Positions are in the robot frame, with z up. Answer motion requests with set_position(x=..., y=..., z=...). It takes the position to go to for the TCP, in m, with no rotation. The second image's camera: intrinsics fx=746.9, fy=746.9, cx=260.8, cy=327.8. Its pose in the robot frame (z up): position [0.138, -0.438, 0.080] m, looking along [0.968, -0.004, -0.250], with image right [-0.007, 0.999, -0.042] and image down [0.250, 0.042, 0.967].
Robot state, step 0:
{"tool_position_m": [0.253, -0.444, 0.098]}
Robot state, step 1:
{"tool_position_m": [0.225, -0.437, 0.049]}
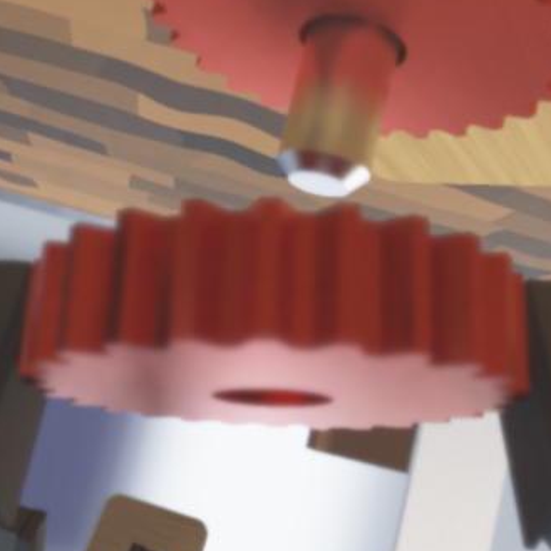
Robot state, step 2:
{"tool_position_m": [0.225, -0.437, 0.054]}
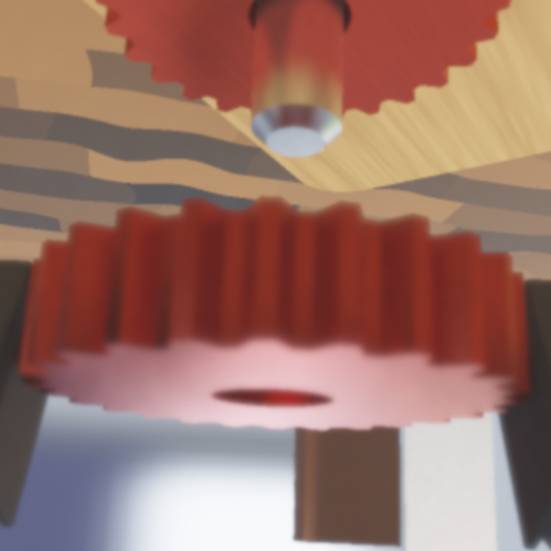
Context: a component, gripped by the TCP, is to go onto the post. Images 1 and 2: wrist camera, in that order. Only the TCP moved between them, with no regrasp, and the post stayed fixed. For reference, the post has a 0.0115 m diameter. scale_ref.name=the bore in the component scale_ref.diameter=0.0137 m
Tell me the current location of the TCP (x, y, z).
[0.225, -0.437, 0.054]
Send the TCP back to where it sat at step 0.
set_position(x=0.253, y=-0.444, z=0.098)
